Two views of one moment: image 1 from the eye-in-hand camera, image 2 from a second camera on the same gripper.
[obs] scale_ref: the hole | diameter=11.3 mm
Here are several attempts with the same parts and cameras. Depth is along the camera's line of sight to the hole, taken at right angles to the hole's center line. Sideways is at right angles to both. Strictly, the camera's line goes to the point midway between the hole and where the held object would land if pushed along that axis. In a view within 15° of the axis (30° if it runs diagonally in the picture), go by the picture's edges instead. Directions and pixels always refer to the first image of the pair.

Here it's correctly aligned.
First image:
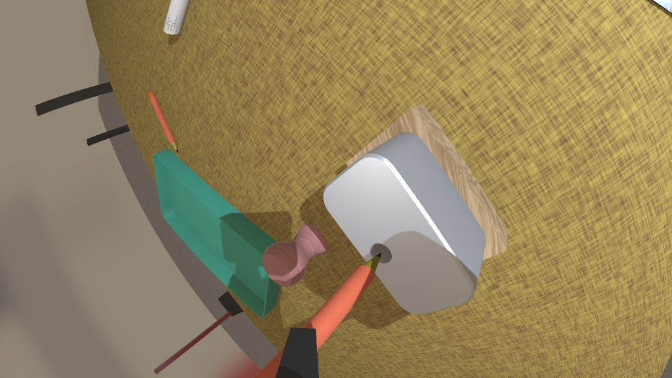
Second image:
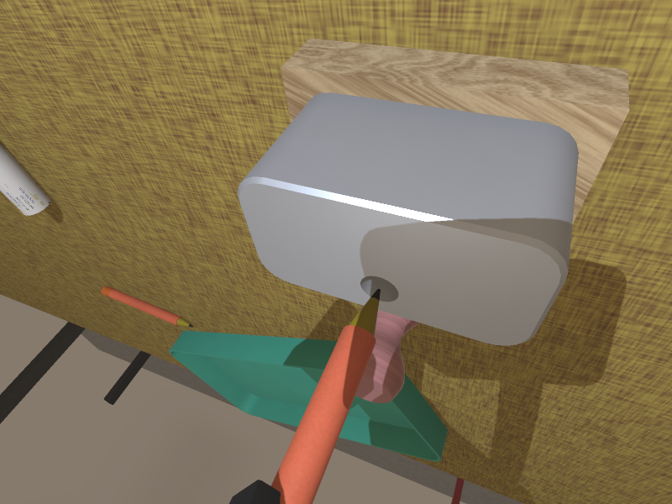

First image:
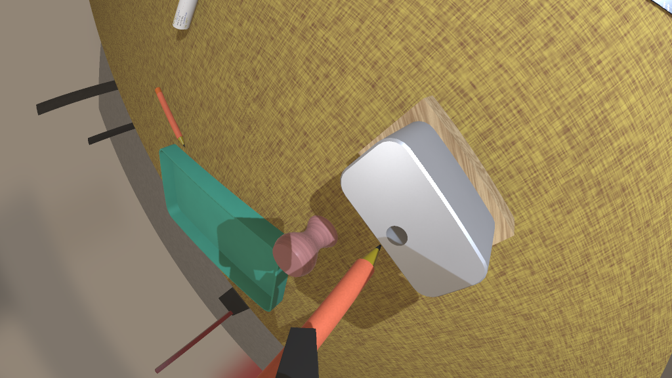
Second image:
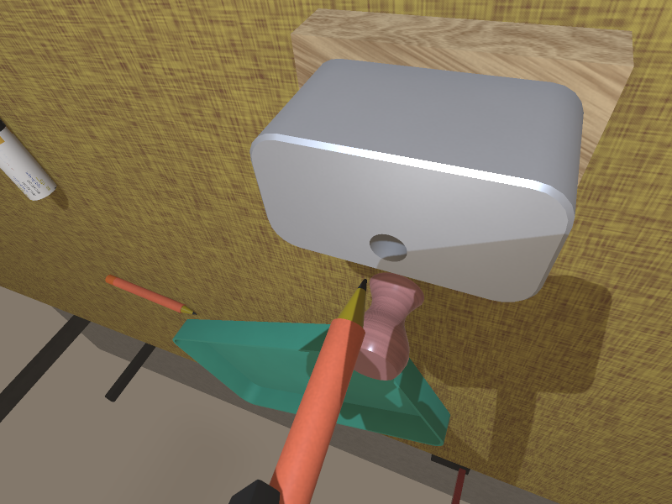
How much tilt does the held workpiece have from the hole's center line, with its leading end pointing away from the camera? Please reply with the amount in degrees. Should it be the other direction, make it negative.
-4

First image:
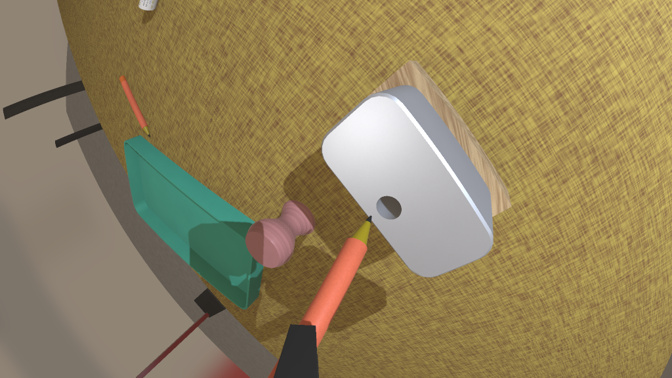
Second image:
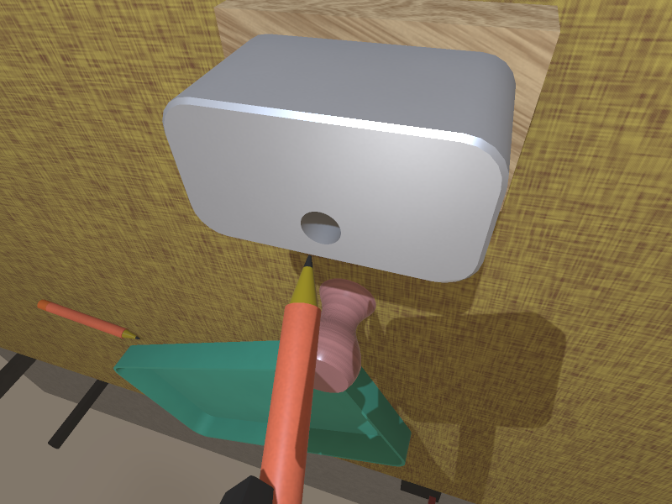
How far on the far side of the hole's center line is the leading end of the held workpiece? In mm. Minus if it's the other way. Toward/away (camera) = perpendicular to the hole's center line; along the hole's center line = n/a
5.6
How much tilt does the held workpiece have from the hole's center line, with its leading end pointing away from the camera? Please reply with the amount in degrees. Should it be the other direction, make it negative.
-18

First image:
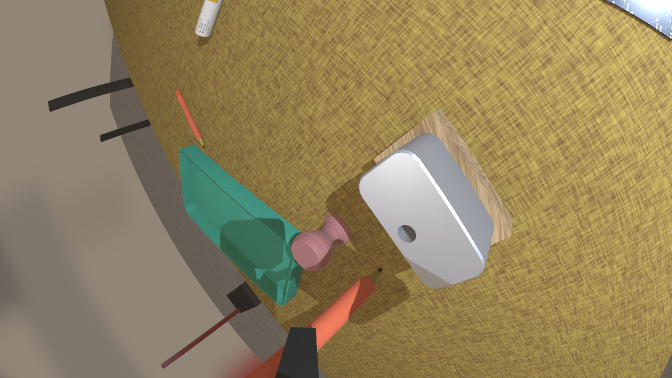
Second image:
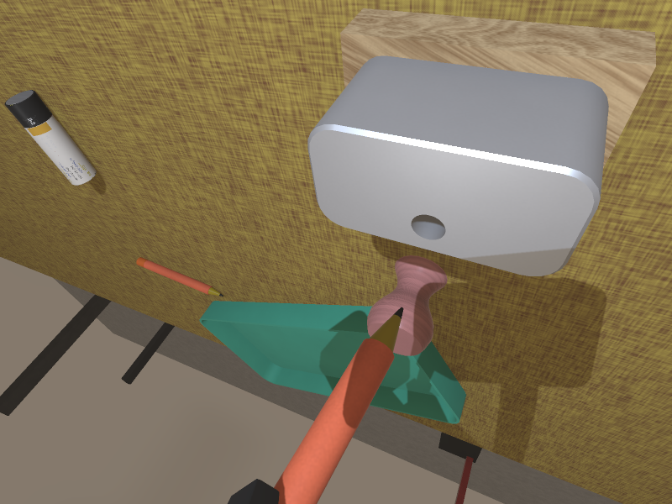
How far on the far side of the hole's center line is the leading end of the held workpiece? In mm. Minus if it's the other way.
2.3
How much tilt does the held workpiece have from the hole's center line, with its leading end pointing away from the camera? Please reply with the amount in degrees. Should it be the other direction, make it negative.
8

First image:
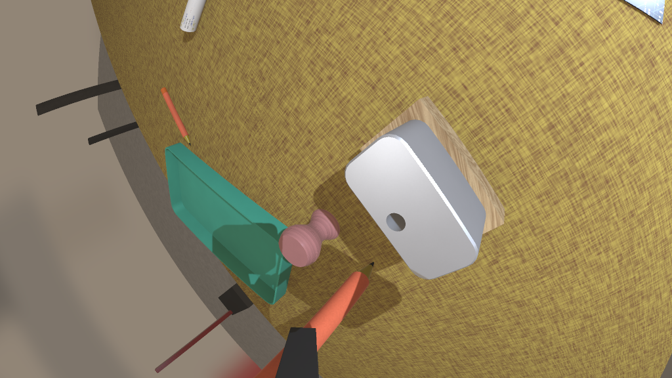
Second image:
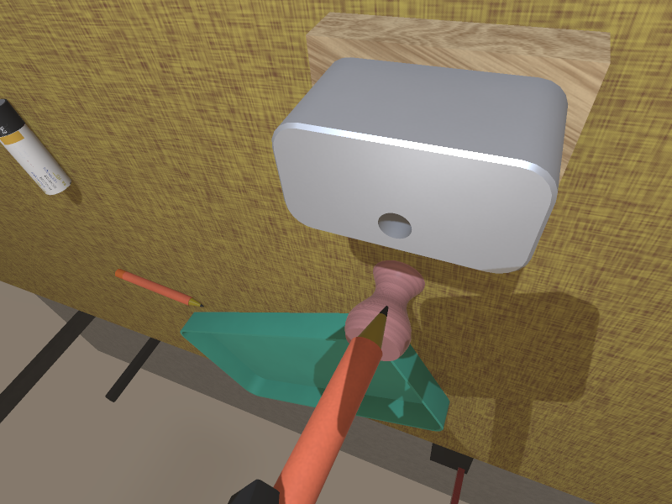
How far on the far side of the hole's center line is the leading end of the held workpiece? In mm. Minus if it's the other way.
7.9
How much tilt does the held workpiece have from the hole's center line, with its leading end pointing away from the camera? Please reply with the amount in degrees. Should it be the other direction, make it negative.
7

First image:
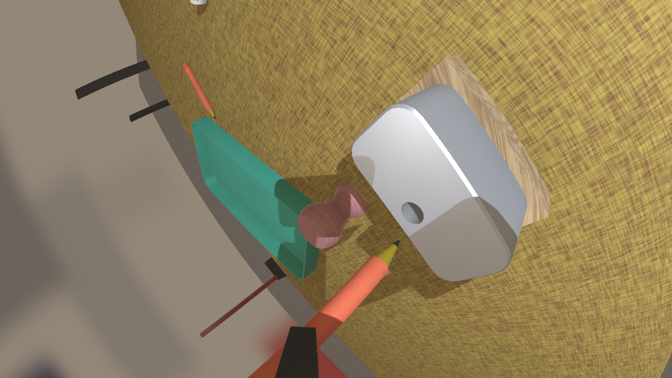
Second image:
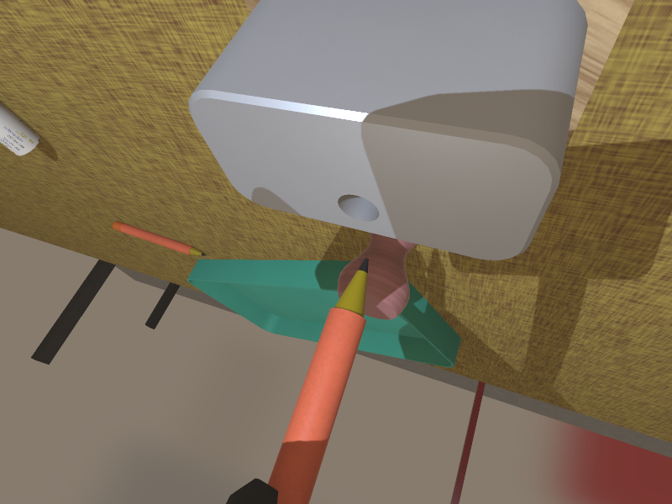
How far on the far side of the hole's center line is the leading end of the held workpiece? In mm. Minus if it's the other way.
6.9
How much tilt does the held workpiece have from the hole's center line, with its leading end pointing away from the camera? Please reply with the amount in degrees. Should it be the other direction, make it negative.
-3
